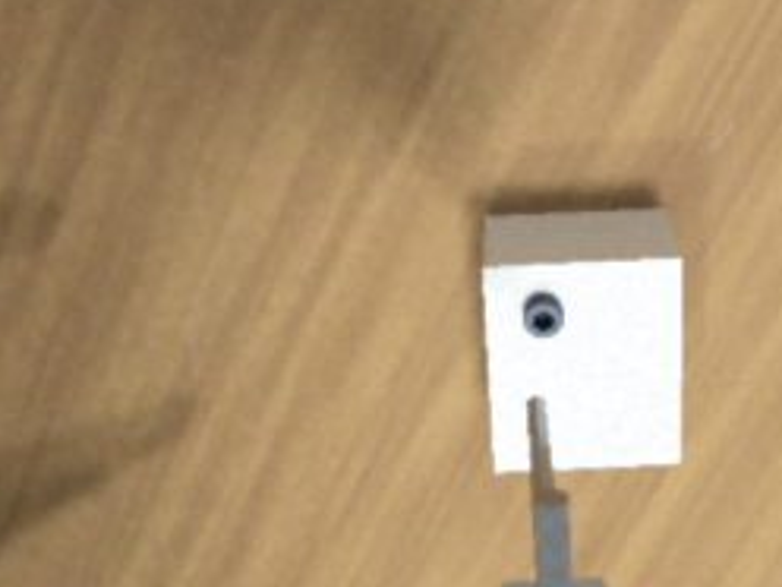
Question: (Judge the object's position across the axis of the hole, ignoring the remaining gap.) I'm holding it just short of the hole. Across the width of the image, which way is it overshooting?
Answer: To the left.
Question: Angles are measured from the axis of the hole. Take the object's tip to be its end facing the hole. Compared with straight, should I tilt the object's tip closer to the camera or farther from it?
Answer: Closer to the camera.
